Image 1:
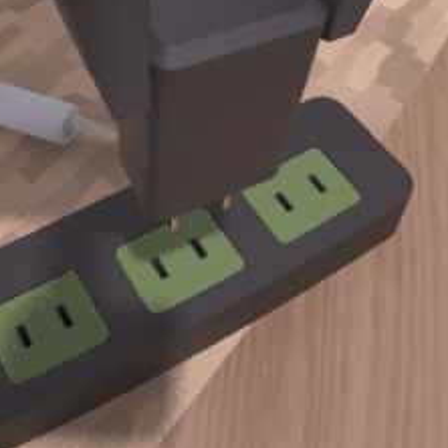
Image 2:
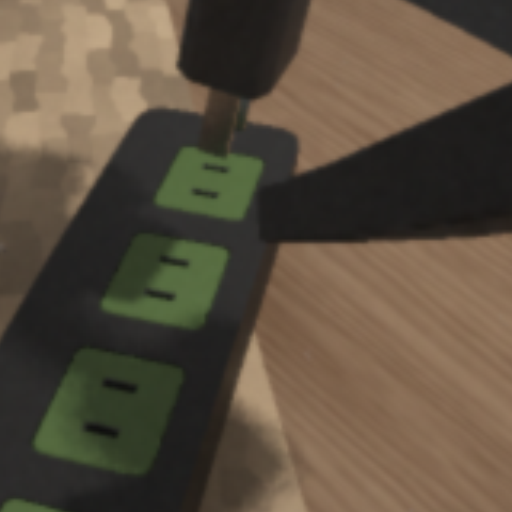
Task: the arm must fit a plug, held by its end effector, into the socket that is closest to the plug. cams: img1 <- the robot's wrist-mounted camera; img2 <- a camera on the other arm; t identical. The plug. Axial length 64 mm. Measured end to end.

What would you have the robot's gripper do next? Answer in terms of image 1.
Tilt the plug's top 5.2° left and 4.9° to the far side, pivoting on its leading end. Turn it 4.3° counterclockwise, as seen from its top. Shift the plug 5 mm left and 10 mm to the far side. Then push it straight in.
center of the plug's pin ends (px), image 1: (193, 208)
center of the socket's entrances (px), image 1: (178, 257)
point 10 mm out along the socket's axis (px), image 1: (176, 240)
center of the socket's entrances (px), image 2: (166, 277)
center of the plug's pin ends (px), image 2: (221, 140)
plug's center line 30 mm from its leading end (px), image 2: (250, 11)
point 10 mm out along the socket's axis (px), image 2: (167, 244)
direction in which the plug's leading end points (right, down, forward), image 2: [-0.24, 0.79, 0.57]
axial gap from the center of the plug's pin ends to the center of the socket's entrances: 41 mm
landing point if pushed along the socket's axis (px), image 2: (212, 286)
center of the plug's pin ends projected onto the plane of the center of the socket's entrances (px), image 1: (199, 287)

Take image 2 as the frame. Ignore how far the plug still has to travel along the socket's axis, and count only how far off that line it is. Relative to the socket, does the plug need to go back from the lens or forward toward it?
Back from the lens, 3 mm.
